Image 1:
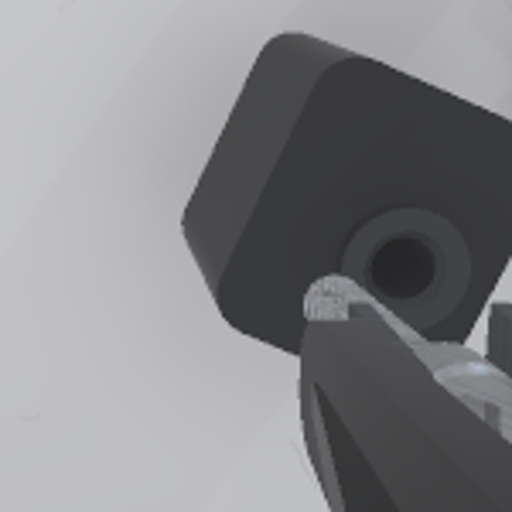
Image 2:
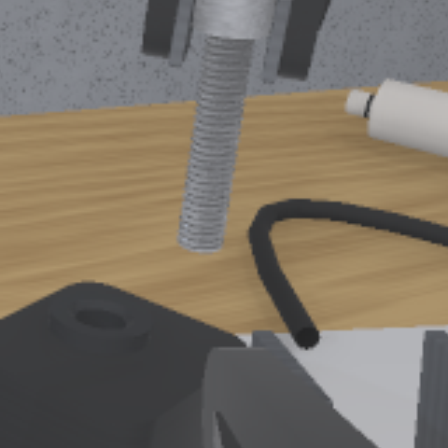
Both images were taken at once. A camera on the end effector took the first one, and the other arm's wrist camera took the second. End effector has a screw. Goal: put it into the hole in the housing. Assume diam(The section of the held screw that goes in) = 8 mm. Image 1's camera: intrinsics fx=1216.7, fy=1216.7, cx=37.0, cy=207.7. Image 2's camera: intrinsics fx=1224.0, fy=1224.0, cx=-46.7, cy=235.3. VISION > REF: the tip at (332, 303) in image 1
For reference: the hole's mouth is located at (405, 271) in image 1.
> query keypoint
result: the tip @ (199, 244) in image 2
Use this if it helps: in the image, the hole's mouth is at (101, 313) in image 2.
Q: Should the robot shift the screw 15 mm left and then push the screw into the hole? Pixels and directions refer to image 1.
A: Not yet. That move goes the wrong way. Swing the screw's back end 2 degrees left and 2 degrees down in the image, pivoting on its tip. Shift the screw 15 mm right. Then guide it straight in.
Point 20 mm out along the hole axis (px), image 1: (452, 313)
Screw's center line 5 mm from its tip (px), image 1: (343, 313)
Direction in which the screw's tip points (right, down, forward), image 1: [-0.04, -0.18, 0.98]
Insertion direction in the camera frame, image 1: [0.00, -0.22, 0.98]
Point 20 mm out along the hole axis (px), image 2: (118, 210)
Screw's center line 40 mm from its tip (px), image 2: (233, 13)
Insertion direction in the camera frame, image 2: [-0.10, 0.92, 0.38]
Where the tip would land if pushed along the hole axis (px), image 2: (182, 331)
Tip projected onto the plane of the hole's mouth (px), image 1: (304, 268)
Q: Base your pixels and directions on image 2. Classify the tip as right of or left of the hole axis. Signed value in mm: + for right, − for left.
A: +14
